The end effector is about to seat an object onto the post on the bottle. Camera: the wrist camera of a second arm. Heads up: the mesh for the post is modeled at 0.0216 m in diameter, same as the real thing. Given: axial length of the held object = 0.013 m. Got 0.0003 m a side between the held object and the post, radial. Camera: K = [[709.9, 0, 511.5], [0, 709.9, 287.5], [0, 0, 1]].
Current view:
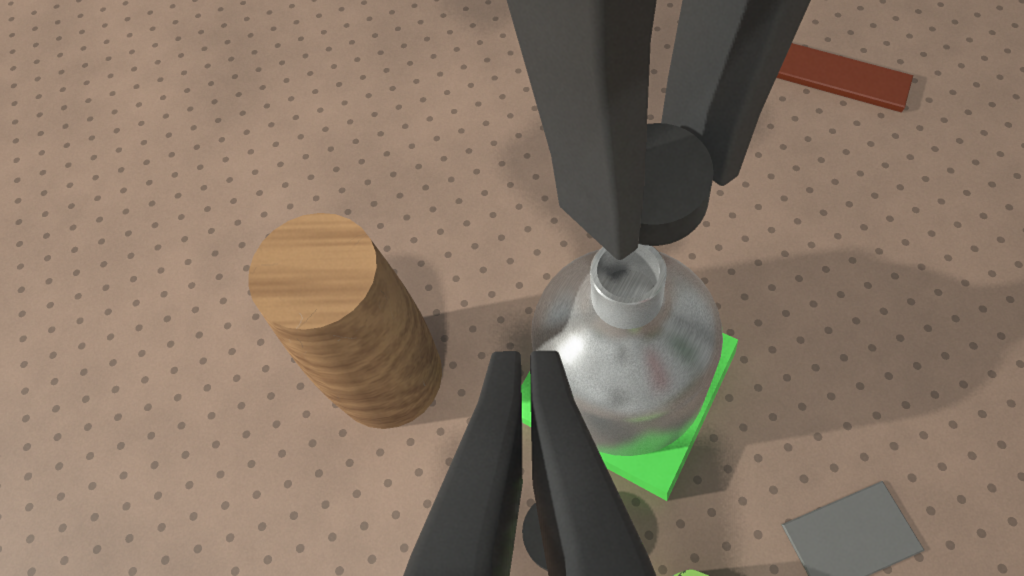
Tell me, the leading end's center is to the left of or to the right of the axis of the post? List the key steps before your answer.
Leading end at (654, 197), post at (628, 270)
Gap along the axis ≈ 29.4 mm
Pushed straight on, it lands at (648, 254)
Its miss has a component of 19.2 px to the right
Scale that way ≈ 3.55 px/mm
Offset = 19.2 / 3.55 = 5.4 mm
Answer: right
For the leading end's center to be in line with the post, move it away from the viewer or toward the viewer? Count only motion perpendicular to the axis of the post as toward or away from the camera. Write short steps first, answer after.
Leading end at (654, 197), post at (628, 270)
Gap along the axis ≈ 29.4 mm
Pushed straight on, it lands at (648, 254)
Its miss has a component of 16.6 px away from the viewer
Scale that way ≈ 3.08 px/mm
Offset = 16.6 / 3.08 = 5.4 mm
Answer: toward
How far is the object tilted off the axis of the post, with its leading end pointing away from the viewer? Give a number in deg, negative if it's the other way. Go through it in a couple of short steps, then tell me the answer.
Leading end at (654, 197)
10 mm back along its center line: (654, 178)
If it were straight, that would be at (656, 173)
The difference has a component of 4.6 px toward the viewer
At about 3.49 px/mm, that's 4.6 / 3.49 = 1.3 mm
Its back end leans asin(1.3 / 10) = 7° that way, so its leading end points away from the viewer
Answer: 7
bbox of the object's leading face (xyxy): [601, 150, 708, 246]
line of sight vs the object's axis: 26 degrees
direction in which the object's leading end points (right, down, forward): [0.18, 0.33, 0.93]
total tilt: 8 degrees
